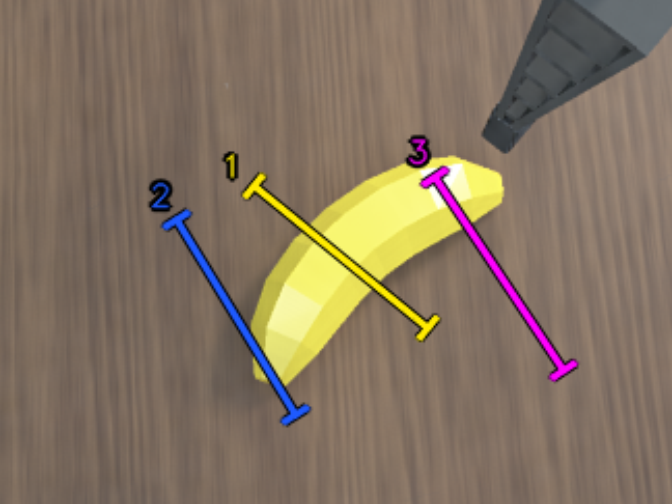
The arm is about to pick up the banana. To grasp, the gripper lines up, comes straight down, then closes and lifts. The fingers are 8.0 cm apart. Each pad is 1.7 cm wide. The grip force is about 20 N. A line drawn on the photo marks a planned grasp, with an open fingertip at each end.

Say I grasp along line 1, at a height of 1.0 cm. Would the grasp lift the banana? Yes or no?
Yes
